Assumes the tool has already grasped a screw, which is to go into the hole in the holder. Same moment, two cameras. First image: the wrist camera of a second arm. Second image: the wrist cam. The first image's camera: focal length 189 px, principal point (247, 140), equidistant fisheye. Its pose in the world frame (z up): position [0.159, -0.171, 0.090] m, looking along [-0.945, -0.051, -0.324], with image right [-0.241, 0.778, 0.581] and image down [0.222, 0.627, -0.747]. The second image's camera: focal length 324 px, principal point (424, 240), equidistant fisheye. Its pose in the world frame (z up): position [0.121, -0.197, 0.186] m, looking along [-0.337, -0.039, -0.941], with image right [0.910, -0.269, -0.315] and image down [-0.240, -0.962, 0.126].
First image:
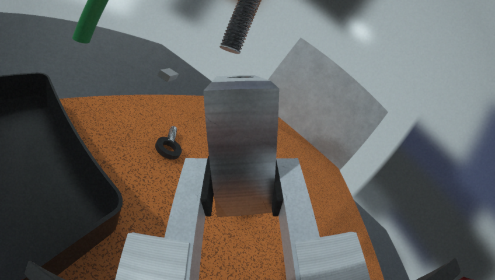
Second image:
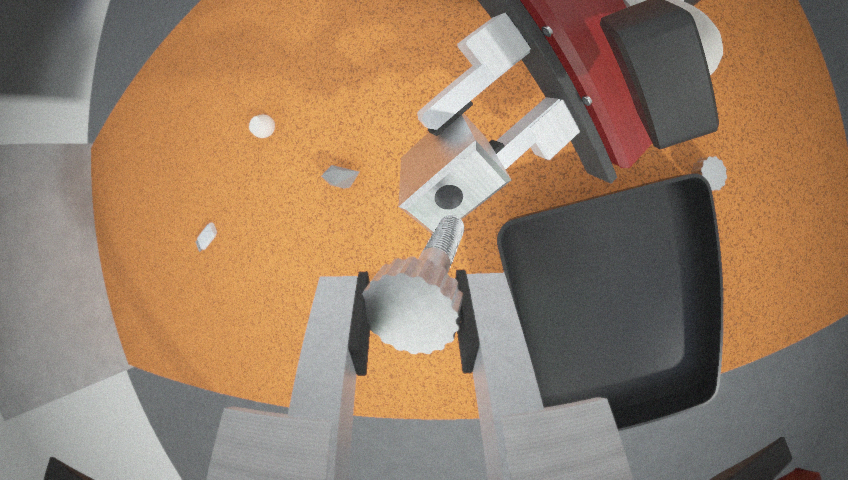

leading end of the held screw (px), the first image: (229, 50)
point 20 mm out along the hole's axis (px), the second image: (456, 234)
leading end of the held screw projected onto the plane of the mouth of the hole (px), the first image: (230, 76)

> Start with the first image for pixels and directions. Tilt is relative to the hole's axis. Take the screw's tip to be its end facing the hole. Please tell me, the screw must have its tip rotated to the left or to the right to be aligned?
To the right.

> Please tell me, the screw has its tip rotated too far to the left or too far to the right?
Too far to the left.
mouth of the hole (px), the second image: (448, 197)
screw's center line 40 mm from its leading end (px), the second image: (415, 302)

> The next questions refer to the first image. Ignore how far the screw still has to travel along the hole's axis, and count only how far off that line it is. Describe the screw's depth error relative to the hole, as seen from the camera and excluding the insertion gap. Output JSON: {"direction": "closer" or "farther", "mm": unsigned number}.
{"direction": "farther", "mm": 3.0}

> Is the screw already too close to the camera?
No
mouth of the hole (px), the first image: (240, 77)
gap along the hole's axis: 9.6 mm
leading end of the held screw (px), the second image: (451, 226)
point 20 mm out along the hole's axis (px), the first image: (239, 20)
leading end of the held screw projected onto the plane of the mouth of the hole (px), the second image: (448, 209)

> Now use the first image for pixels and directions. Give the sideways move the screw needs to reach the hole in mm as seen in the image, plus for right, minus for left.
+3.6 mm

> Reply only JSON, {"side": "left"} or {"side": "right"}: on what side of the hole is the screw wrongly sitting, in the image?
{"side": "left"}

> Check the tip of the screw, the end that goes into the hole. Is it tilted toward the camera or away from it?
Toward the camera

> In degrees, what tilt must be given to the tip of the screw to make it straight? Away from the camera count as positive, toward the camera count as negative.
+5.1°
